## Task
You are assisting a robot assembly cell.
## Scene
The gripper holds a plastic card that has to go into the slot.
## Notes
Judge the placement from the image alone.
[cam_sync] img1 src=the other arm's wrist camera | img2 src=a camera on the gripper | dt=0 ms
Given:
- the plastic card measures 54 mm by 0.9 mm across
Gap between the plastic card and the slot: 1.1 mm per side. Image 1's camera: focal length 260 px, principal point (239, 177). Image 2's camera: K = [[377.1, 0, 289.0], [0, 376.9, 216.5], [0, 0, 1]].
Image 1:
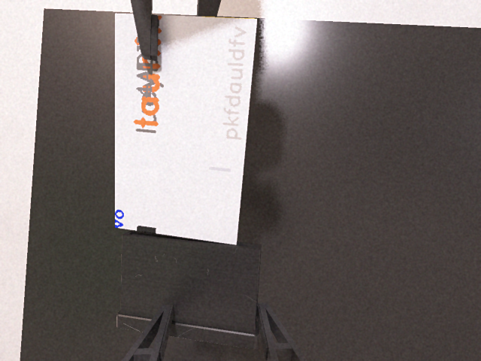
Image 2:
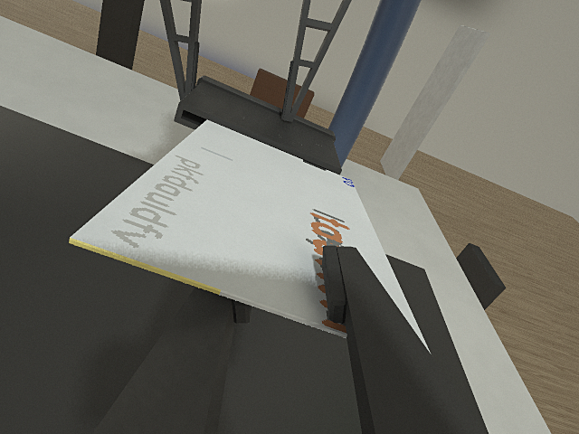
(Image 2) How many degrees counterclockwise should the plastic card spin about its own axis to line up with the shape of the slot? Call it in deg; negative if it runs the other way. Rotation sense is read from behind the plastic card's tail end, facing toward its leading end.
0
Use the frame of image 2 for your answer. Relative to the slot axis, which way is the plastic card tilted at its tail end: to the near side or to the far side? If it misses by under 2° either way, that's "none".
near side
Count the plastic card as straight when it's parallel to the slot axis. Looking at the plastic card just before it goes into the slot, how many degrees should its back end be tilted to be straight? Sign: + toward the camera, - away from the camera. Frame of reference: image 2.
-6°
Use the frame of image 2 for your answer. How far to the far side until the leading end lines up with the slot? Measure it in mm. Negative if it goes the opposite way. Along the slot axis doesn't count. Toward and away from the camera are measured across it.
-1
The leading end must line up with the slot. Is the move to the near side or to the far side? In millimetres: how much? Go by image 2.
1 mm to the near side
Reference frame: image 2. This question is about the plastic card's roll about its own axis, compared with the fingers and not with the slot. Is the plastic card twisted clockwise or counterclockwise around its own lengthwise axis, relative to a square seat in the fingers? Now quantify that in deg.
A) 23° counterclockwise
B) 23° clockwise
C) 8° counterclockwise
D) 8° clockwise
B
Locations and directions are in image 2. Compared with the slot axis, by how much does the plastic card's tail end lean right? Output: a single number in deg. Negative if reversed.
-1
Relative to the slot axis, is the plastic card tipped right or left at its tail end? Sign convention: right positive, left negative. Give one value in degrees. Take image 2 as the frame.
-1
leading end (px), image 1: (174, 235)
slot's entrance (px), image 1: (191, 239)
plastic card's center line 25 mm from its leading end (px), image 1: (176, 178)
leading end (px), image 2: (281, 151)
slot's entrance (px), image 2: (260, 146)
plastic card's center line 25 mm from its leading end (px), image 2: (279, 174)
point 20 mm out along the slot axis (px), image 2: (256, 168)
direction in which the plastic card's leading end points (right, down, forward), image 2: [0.00, -0.41, 0.91]
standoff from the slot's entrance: 1 mm
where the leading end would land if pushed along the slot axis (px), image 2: (281, 150)
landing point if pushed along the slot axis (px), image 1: (174, 238)
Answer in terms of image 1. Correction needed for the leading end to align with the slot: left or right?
right
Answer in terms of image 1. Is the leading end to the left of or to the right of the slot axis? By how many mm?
7 mm left
